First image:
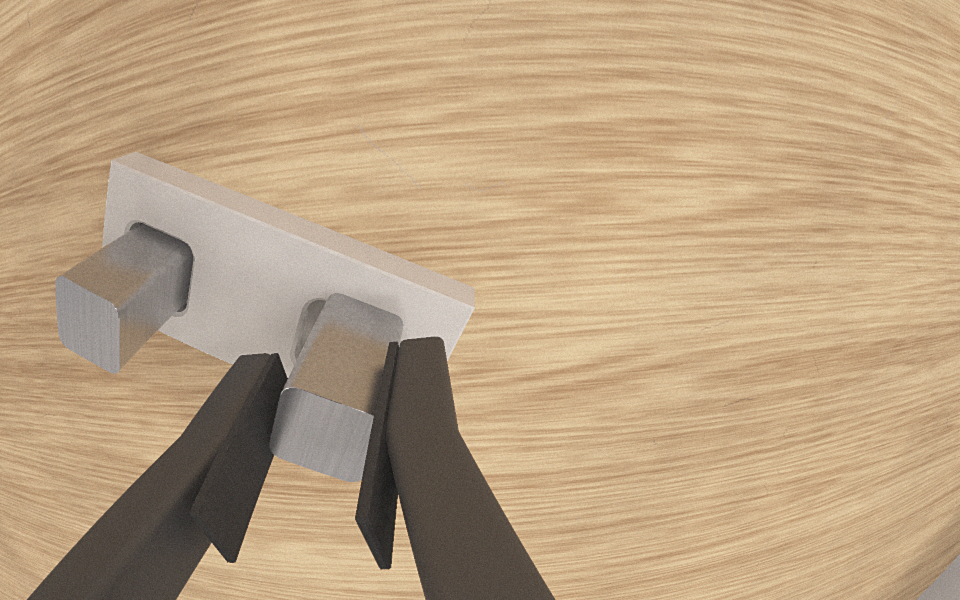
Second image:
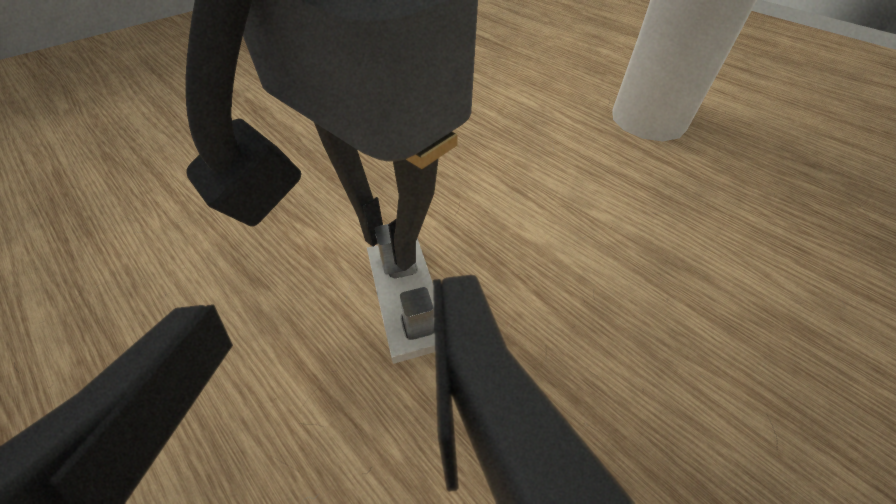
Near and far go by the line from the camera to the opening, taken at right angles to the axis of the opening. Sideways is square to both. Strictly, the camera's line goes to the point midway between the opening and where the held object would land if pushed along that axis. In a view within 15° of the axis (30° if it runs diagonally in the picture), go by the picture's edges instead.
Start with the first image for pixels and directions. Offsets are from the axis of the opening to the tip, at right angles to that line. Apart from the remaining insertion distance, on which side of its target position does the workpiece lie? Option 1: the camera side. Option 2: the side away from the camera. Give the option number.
1
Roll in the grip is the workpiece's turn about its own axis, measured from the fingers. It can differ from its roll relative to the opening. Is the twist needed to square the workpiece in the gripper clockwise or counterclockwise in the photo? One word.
counterclockwise
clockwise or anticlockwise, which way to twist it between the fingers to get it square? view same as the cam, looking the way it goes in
anticlockwise
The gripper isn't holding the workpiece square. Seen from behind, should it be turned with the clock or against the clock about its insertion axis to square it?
It should be turned against the clock.
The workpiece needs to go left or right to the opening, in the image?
Left
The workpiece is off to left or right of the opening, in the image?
Right
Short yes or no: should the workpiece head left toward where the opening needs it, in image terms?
Yes
